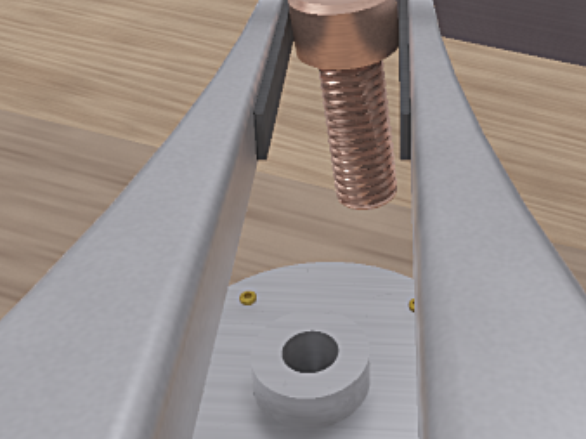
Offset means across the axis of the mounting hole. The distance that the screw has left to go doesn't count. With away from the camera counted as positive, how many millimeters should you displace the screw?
6.2 mm
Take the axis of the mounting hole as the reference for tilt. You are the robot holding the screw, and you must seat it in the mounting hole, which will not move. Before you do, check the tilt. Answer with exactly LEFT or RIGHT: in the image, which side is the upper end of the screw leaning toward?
LEFT
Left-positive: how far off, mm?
-12.5 mm
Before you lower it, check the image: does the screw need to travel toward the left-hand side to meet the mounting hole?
Yes
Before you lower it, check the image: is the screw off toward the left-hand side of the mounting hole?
No
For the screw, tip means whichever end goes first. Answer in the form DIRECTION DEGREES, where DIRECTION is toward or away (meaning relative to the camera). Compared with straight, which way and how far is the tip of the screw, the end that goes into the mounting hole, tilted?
toward 2
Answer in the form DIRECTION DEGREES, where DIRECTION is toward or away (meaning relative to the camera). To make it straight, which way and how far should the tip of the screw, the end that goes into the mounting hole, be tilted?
away 2
